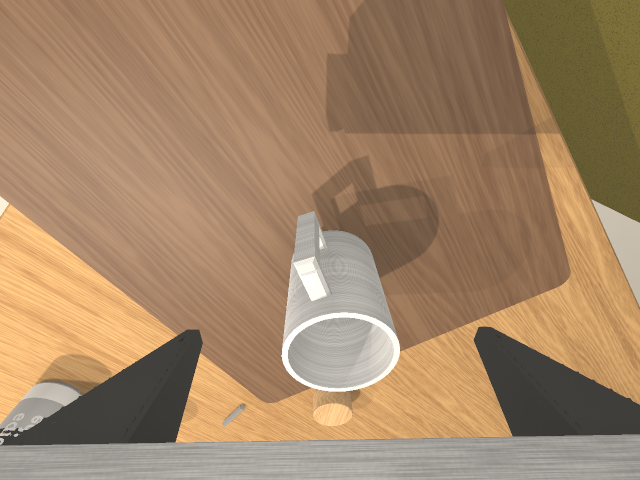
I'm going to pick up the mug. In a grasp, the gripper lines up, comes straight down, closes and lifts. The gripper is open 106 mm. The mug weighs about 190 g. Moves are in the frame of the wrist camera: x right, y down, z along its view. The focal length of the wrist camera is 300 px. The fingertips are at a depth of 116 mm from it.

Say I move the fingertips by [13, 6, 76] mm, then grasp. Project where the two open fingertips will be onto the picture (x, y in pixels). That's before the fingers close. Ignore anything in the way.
[268, 307] and [435, 305]

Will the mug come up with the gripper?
Yes

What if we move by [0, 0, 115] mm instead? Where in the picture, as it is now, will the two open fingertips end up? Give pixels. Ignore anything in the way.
[260, 288] and [398, 287]

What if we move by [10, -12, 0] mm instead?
[228, 304] and [502, 302]

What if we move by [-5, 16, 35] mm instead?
[218, 346] and [429, 344]

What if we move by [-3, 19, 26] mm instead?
[216, 358] and [440, 356]

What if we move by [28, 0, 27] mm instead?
[283, 318] and [505, 316]

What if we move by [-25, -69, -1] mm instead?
[133, 155] and [412, 155]

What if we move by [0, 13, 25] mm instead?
[222, 346] and [448, 344]
